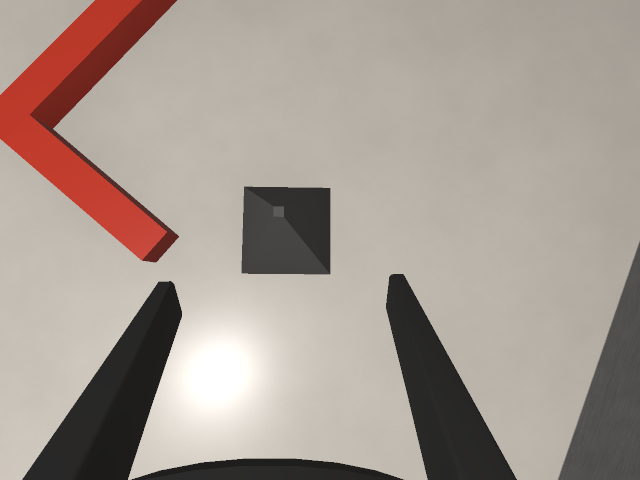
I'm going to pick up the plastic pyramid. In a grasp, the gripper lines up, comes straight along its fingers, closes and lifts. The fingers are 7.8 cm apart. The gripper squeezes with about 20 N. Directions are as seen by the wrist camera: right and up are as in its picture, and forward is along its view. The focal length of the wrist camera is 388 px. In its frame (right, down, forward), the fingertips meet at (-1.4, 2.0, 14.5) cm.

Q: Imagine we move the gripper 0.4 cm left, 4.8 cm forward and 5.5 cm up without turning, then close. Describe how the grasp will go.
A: It slips out of the fingers as they lift.

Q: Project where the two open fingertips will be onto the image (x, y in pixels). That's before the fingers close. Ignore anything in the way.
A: (206, 171) and (363, 167)

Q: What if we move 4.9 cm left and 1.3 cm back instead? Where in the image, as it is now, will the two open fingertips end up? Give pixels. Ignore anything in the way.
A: (20, 303) and (252, 295)

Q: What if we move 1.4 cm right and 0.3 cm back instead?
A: (214, 299) and (428, 292)
